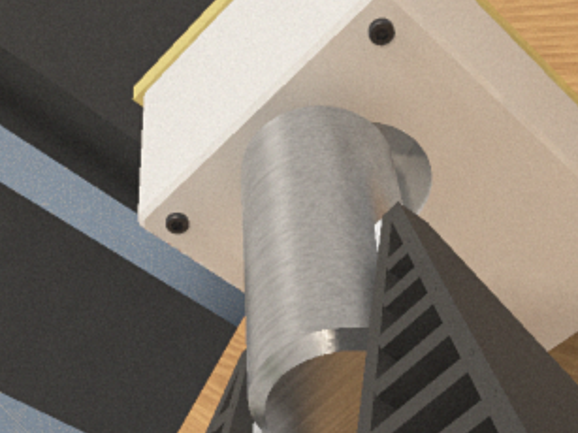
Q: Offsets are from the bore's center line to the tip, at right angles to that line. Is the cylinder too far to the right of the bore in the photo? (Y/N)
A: N
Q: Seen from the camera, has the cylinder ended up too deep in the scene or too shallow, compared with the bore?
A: Too shallow
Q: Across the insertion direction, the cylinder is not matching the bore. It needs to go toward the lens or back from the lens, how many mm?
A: Back from the lens, 9 mm.
